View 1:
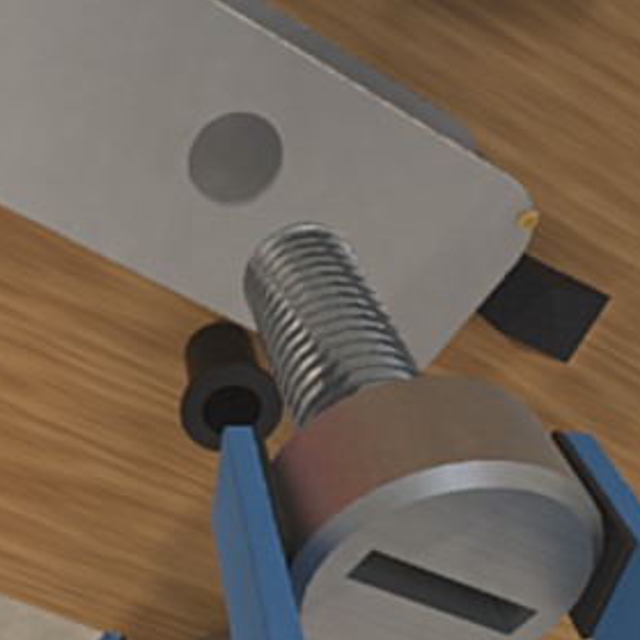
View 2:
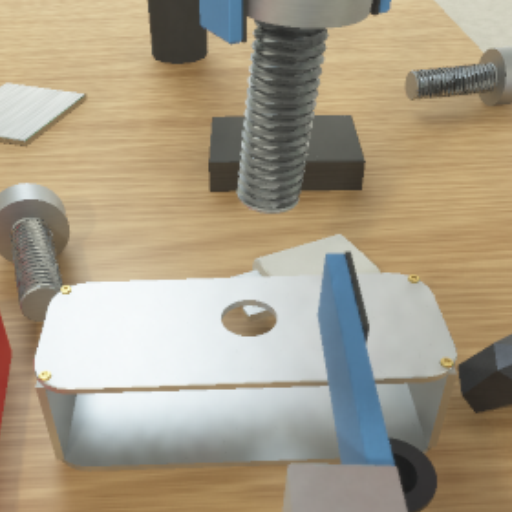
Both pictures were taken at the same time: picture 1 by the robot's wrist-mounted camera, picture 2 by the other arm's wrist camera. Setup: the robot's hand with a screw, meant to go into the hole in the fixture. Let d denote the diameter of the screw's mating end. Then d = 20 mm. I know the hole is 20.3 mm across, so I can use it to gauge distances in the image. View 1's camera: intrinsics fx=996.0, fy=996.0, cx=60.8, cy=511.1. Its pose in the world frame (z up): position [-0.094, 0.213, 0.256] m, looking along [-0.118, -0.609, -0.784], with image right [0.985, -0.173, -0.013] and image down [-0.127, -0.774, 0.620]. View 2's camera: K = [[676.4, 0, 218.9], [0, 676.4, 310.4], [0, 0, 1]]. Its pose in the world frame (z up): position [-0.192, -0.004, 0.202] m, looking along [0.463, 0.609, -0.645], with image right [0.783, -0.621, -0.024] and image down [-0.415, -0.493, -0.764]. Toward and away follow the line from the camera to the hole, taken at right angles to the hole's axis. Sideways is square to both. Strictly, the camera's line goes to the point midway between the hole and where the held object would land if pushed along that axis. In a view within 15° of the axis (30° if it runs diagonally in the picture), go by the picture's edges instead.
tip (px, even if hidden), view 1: [297, 272]
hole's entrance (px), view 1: [235, 161]
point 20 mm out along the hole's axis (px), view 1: [248, 196]
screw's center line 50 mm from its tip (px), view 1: [380, 454]
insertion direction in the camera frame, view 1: [0.01, -0.62, 0.78]
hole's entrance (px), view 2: [249, 317]
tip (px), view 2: [267, 197]
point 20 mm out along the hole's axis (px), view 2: [249, 272]
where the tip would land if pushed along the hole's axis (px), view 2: [264, 317]
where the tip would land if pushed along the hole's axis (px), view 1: [257, 173]

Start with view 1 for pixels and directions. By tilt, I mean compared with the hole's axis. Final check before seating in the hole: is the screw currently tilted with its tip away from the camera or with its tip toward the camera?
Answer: It is tilted with its tip 6° toward the camera.

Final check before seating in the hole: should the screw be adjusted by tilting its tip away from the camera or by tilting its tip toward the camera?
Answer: It should be adjusted by tilting its tip 6° away from the camera.

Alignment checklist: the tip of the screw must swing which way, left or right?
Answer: right

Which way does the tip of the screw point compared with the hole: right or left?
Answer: Left

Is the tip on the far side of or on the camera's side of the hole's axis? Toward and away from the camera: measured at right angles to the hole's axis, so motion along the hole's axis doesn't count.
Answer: far side

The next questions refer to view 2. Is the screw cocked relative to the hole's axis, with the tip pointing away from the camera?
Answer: yes

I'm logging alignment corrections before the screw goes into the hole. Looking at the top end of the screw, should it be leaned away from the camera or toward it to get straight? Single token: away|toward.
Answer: away
